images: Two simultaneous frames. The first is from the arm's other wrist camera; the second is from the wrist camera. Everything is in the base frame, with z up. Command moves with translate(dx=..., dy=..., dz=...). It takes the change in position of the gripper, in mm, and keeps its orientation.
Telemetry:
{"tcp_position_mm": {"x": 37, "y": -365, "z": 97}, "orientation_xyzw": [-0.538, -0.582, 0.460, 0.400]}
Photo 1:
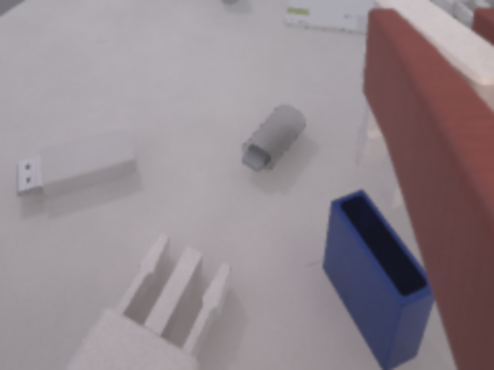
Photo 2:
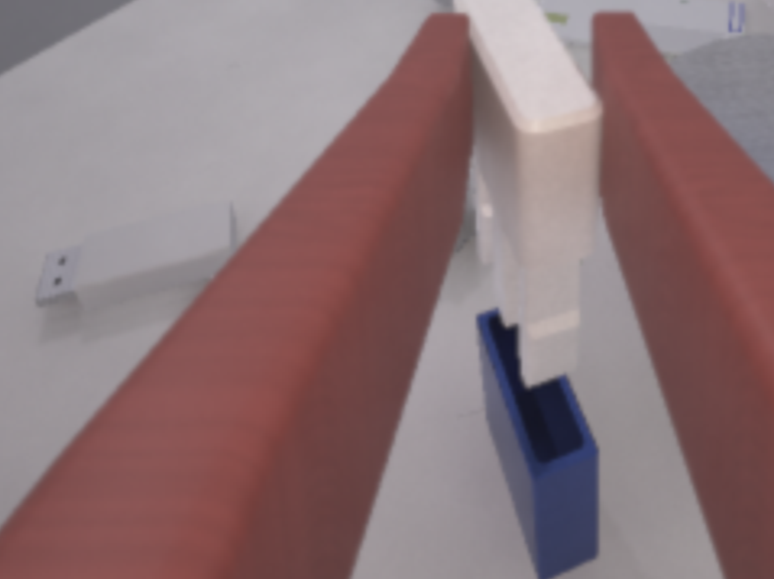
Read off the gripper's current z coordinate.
97 mm

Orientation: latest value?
[-0.538, -0.582, 0.460, 0.400]

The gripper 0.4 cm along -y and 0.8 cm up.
translate(dx=0, dy=-4, dz=8)
